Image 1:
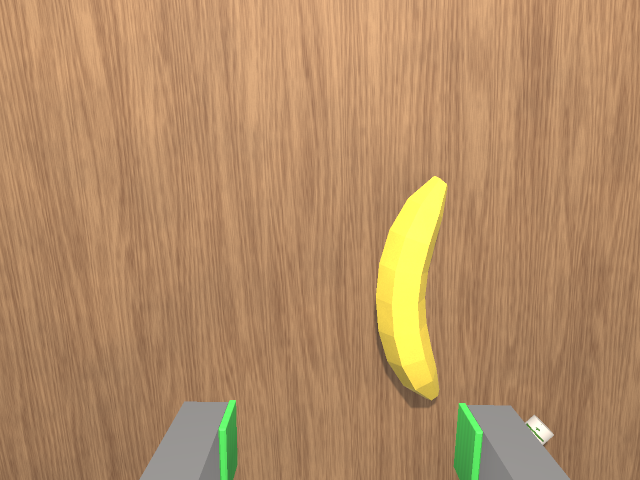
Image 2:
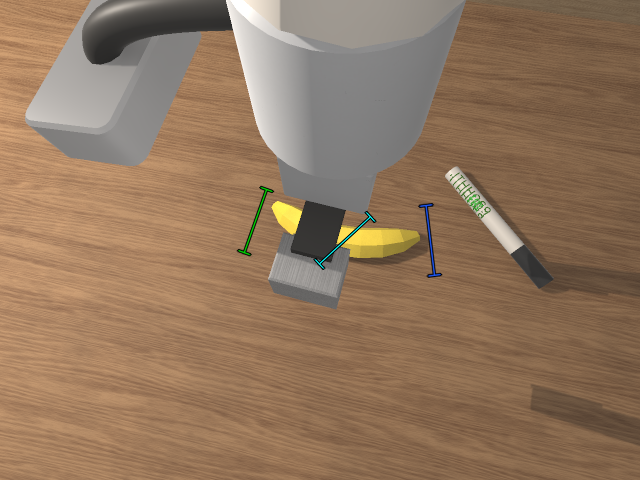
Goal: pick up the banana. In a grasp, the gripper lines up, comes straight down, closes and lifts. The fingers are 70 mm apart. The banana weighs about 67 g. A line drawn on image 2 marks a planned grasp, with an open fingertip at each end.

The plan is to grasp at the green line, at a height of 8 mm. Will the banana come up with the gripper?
No.
